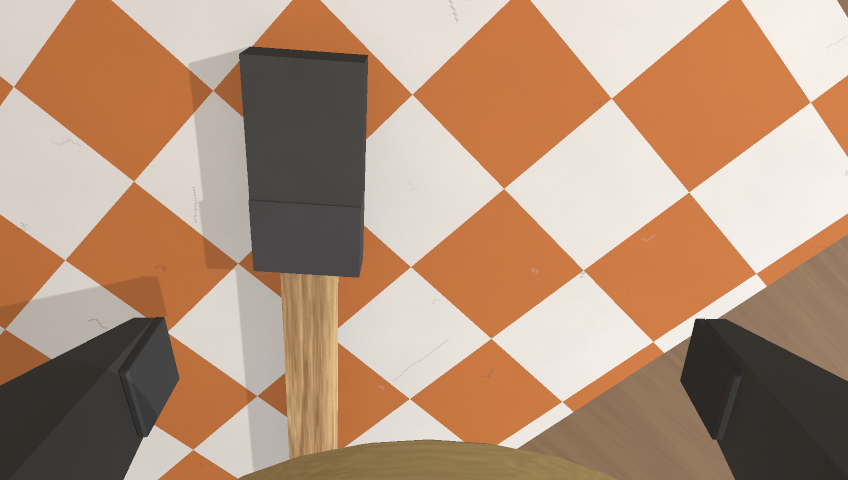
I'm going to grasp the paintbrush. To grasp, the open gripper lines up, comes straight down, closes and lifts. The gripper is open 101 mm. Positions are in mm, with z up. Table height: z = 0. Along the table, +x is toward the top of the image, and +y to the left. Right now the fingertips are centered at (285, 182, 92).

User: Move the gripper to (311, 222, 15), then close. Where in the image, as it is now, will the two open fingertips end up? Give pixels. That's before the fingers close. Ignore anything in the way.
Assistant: (118, 110) and (464, 110)

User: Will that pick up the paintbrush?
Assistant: No
